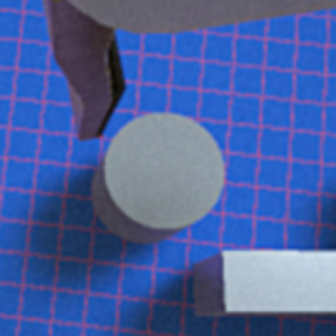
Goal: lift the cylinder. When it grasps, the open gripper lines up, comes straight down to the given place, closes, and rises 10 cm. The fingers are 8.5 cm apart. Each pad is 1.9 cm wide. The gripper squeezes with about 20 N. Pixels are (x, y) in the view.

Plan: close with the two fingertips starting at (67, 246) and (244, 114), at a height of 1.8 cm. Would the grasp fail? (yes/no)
no
